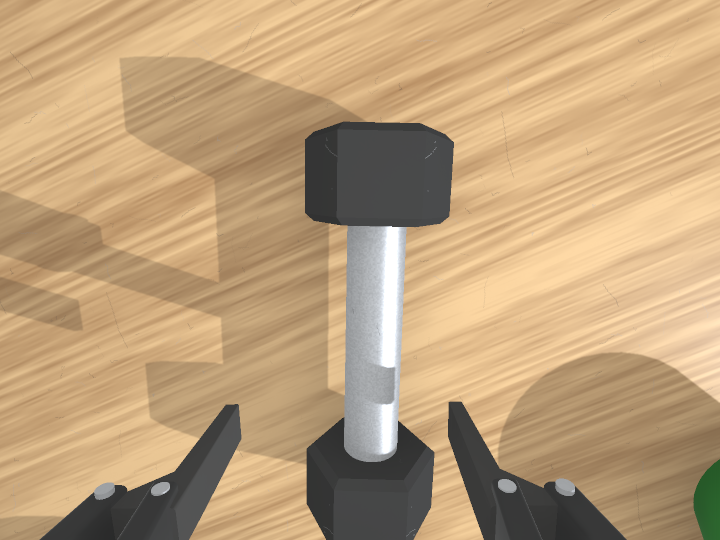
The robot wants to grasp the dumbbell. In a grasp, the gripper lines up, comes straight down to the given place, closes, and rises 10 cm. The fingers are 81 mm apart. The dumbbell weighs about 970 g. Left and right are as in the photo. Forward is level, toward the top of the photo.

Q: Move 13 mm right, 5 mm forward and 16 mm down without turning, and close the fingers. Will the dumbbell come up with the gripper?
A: No

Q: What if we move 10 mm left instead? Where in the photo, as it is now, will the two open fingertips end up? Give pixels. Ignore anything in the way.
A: (215, 421) and (423, 419)

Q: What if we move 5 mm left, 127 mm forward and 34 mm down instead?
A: (237, 97) and (432, 92)

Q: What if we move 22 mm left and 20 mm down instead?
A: (204, 395) and (387, 393)

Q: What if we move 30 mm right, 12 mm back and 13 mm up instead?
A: (311, 472) and (537, 470)

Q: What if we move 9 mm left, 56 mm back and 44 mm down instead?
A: (255, 472) and (409, 470)

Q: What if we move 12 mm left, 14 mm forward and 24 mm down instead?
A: (228, 362) and (410, 360)
